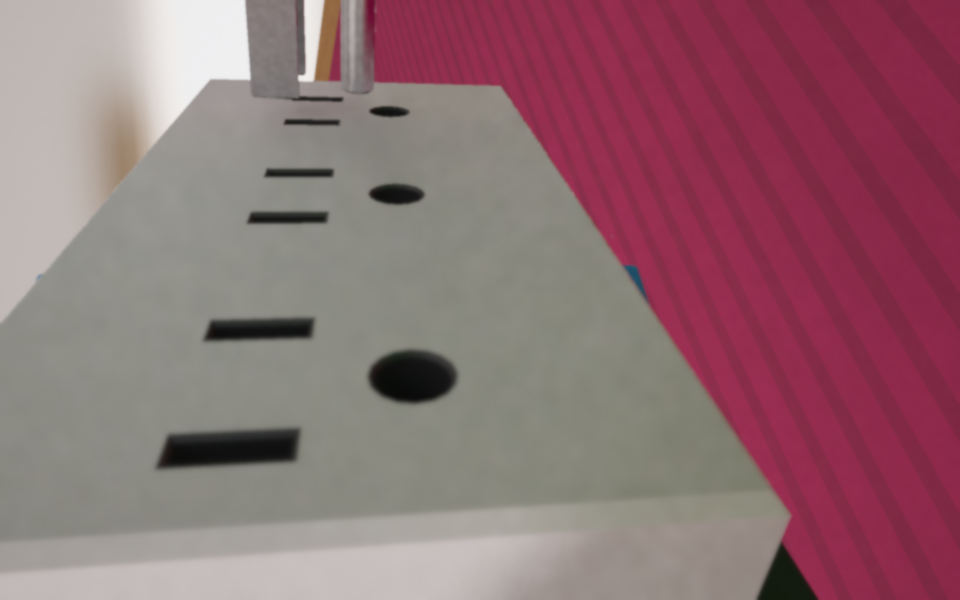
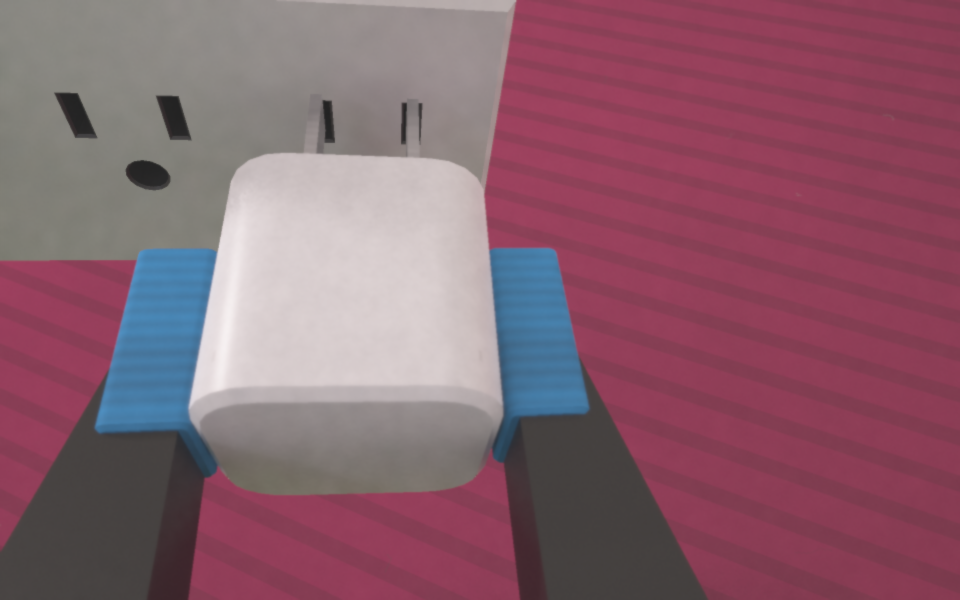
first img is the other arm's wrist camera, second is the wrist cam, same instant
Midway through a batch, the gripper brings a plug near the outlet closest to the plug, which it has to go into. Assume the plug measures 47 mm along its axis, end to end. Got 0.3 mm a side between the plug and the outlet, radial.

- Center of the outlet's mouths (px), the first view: (350, 110)
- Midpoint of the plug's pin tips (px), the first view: (316, 87)
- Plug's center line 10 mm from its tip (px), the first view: (315, 15)
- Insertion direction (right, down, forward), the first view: [-0.06, 0.86, 0.51]
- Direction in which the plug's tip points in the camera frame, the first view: [-0.11, 0.84, 0.53]
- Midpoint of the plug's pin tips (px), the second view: (366, 140)
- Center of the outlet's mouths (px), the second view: (368, 150)
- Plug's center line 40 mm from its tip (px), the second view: (356, 395)
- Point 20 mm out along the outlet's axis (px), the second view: (368, 251)
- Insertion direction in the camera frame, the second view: [-0.10, -0.81, 0.58]
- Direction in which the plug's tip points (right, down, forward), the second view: [-0.06, -0.84, 0.54]
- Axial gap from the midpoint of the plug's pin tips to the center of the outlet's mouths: 3.3 mm
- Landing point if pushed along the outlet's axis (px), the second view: (366, 125)
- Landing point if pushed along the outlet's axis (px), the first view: (318, 110)

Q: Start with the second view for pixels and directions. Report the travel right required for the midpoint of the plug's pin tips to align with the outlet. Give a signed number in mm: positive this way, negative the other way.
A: 0.3

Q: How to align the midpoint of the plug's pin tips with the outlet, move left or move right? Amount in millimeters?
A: Right, 0.3 mm

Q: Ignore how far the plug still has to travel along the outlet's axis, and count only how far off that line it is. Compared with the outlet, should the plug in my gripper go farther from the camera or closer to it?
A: It should go farther from the camera.

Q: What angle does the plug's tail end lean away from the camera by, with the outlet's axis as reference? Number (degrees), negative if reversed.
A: 2.7

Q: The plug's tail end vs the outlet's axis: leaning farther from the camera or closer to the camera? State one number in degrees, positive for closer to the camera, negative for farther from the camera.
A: -2.7

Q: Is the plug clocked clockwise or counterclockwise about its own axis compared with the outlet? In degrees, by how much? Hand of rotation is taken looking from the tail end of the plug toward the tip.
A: 0.0°

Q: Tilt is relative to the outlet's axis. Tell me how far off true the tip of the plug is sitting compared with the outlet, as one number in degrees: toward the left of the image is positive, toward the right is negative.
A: -1.7°

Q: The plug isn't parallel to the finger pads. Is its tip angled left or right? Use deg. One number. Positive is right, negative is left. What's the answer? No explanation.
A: 1.7

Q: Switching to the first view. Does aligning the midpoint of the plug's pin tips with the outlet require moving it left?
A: No

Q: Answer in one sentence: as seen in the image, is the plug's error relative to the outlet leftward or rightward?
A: Its error is leftward.
